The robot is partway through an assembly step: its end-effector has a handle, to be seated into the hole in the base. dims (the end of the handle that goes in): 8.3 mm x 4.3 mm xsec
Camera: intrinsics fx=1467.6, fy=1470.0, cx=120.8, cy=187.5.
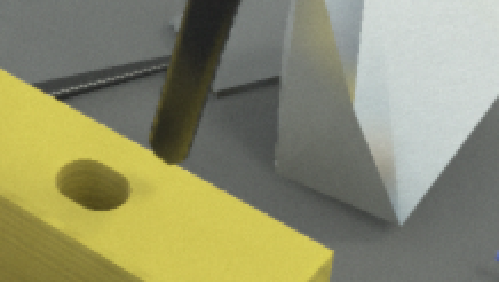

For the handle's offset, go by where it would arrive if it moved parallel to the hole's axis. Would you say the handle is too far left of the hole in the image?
No

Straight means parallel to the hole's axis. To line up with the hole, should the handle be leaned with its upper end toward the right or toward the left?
Its upper end should be leaned toward the left.

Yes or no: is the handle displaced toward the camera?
Yes

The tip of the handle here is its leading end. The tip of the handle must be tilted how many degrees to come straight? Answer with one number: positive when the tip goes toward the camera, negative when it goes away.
+19.6°

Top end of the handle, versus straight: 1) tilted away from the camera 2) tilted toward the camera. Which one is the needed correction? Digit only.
1
